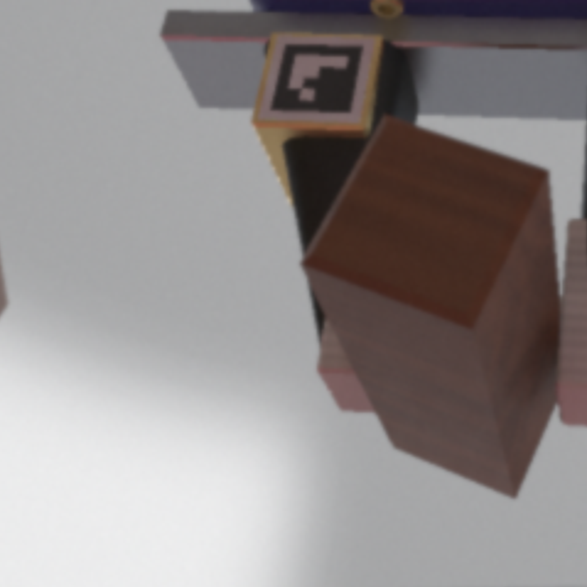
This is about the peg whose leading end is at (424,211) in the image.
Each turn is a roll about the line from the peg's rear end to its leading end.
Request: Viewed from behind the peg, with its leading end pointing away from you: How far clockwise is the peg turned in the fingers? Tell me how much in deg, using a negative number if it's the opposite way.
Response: -19
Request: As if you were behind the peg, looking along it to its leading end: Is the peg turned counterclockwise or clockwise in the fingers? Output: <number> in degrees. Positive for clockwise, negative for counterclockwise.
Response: -19
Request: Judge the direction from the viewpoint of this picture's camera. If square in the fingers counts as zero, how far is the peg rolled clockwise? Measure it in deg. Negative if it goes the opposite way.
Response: 19
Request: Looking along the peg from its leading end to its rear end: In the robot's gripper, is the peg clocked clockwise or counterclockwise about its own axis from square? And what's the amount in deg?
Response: Clockwise, 19°
